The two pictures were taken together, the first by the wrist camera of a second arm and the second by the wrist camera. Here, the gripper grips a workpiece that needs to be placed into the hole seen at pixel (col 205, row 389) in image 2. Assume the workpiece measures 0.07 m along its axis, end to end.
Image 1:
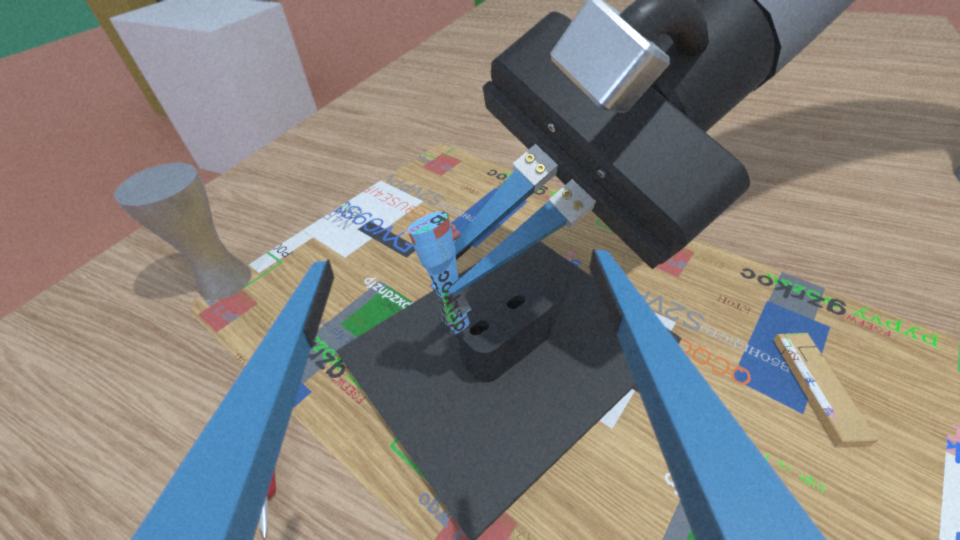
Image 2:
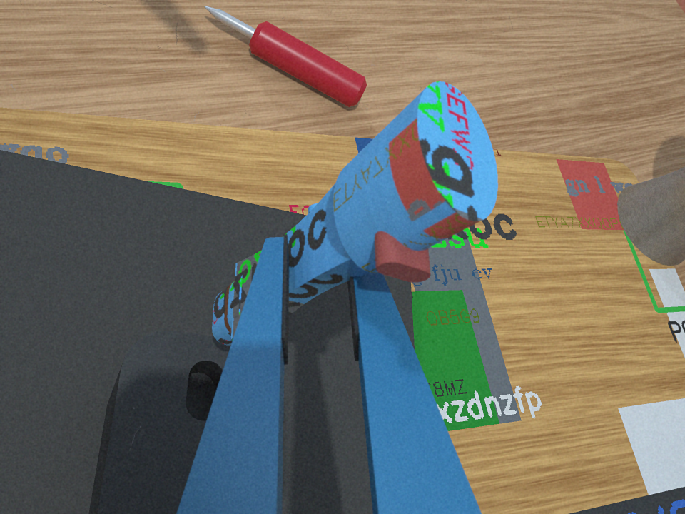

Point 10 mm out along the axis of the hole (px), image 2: [216, 377]

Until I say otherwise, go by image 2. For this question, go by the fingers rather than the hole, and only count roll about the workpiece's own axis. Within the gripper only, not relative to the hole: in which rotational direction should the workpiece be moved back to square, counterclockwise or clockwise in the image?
Counterclockwise

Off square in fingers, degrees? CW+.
+2°
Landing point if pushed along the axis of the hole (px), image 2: [214, 336]

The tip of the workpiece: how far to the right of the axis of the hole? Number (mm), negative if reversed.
0.8
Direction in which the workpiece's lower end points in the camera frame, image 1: [0.19, 0.78, 0.59]
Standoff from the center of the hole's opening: 11.2 mm
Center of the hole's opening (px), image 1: [479, 327]
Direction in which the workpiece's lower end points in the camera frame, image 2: [-0.57, 0.39, 0.72]
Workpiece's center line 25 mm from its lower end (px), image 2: [286, 274]

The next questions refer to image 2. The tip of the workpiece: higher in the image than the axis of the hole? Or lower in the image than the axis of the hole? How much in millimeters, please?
12.3 mm higher

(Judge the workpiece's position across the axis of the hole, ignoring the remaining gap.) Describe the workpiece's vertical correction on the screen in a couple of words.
Move it down
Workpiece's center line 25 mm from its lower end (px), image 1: [450, 293]

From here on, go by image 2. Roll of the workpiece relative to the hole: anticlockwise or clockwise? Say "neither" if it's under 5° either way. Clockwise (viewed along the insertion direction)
neither
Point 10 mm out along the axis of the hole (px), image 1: [478, 317]
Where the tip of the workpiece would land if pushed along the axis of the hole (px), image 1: [462, 338]
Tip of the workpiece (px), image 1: [460, 326]

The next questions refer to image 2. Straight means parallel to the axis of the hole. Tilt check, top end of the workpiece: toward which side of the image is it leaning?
Right

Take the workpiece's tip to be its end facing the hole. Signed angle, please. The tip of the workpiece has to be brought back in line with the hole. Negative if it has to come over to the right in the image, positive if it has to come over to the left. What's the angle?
-12°
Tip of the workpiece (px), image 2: [226, 318]
